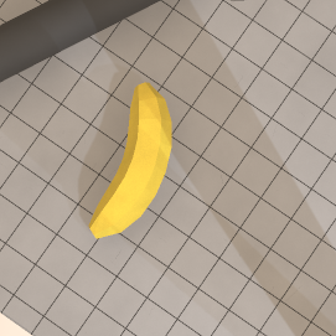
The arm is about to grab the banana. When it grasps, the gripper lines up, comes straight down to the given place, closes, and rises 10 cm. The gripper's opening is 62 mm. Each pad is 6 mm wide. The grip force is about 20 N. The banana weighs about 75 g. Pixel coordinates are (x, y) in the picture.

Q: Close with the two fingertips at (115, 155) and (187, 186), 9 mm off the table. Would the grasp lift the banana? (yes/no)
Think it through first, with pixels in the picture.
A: Way in: clear.
The fingers overlap it by 22 mm from their tips.
Width at the pads: 34 mm
Once gripped, the pads press on it about 5° from head-on.
Weight: about 75 g
Center of mass: (138, 163), 5 mm horizontally from the middle of where it's gripped
The pads can hold that.
Answer: yes
